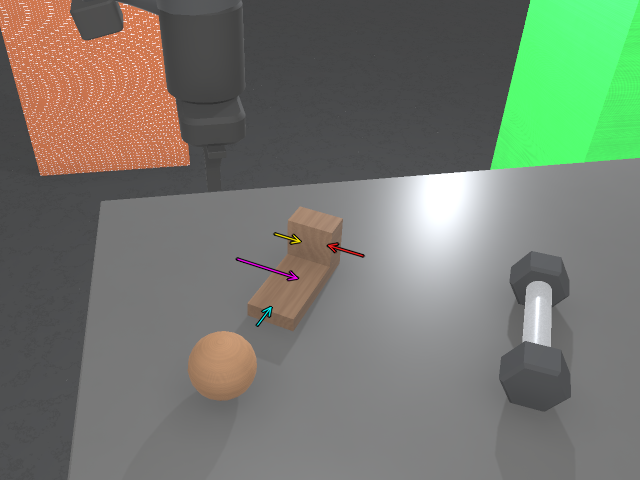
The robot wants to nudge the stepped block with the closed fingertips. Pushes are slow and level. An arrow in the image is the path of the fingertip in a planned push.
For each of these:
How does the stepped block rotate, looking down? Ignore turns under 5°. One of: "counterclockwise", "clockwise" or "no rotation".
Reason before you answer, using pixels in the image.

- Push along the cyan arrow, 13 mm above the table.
Center of mass: (304, 263)
Path: (257, 325) to (270, 307)
Looking along the push, its line passes 3 mm left of the center of mass.
That leaves almost no lever to turn it.
Answer: no rotation
